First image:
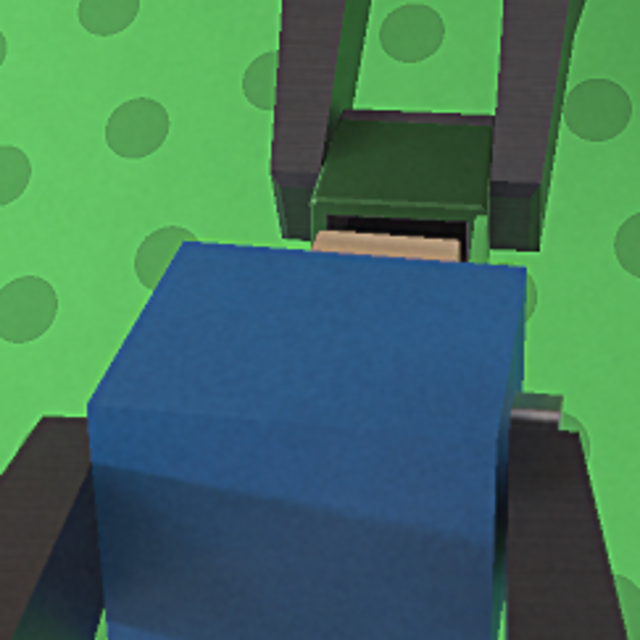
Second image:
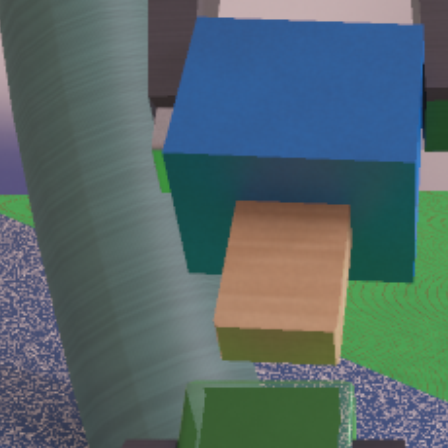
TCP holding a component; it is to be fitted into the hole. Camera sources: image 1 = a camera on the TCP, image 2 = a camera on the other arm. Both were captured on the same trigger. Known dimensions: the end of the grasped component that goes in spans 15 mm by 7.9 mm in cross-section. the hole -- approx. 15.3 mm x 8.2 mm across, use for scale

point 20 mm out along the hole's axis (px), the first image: [375, 352]

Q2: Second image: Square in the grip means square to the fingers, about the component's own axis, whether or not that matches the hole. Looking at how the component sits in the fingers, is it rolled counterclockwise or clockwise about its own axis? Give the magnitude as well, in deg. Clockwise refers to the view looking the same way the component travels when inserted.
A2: 0°

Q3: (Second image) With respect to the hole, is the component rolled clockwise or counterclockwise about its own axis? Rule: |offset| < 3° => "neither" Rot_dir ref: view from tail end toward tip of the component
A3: neither
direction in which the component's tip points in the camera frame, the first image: [0.12, -0.37, 0.92]
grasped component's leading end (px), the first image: [390, 266]
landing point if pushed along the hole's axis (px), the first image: [397, 234]

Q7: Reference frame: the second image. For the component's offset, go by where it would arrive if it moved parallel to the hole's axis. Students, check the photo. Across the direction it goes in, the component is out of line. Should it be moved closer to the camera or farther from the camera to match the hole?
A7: Farther

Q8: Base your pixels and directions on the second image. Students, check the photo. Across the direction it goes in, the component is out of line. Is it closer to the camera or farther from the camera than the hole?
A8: Closer
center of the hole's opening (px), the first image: [397, 252]
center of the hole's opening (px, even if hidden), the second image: [273, 407]
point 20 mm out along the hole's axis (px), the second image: [284, 271]
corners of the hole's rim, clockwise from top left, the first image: [329, 216], [466, 223], [465, 287], [330, 280]
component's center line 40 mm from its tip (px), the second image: [310, 113]
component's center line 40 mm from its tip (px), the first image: [308, 509]
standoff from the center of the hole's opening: 7.0 mm

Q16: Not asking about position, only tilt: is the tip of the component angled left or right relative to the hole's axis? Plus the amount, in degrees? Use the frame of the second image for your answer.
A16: left, 3°
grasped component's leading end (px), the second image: [276, 346]
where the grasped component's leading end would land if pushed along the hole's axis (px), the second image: [272, 397]

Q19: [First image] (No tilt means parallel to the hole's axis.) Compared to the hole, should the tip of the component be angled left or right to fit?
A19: Left.

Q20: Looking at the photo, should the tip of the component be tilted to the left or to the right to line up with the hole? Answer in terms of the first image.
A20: To the left.
